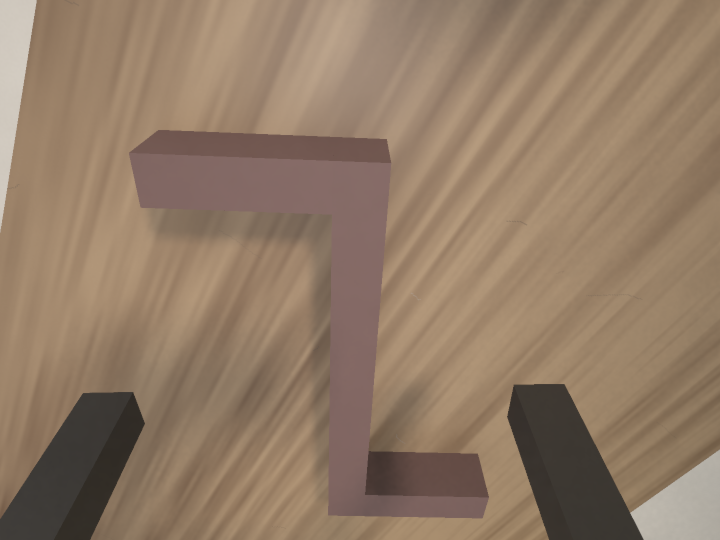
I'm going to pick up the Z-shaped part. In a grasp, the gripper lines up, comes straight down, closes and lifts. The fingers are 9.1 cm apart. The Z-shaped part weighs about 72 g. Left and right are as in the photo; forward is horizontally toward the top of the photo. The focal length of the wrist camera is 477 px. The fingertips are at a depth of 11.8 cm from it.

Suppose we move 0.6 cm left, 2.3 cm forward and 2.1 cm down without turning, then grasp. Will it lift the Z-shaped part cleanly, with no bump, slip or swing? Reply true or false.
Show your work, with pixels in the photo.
Open fingertips: [130, 279] and [478, 271]
Their height above the table: 3.3 cm
Way in: clear.
Between the pads: nothing. They close 1.2 cm short of it.
Answer: false

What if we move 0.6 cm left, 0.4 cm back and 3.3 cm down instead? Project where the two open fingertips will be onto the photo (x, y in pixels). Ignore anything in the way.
[168, 331] and [458, 325]
